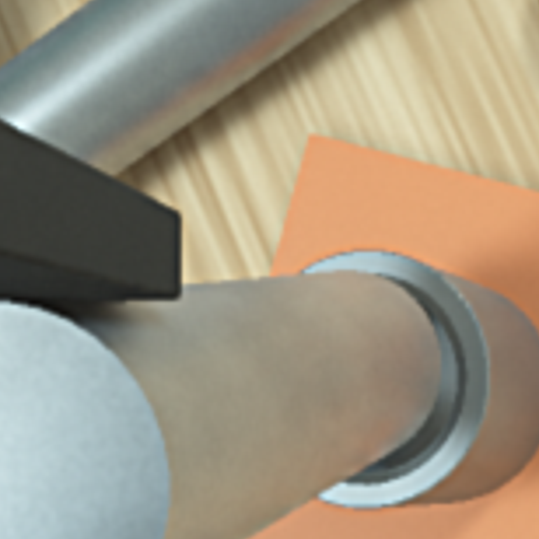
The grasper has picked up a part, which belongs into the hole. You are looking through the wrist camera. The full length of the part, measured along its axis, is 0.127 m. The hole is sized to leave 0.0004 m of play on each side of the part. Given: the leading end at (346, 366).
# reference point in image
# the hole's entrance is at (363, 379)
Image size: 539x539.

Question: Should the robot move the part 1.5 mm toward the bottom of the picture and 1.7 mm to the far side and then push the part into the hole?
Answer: No. Tilt the part's back end 6° toward the top of the picture and 7° to the far side, pivoting on its leading end. Then make that move, and guide it straight in.

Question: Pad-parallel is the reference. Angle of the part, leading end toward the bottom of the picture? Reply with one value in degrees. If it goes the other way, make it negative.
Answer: -7
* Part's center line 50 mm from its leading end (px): (257, 396)
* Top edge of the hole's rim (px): (378, 286)
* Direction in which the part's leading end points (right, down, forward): [0.23, -0.13, 0.96]
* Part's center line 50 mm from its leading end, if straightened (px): (216, 343)
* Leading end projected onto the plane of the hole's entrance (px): (375, 371)
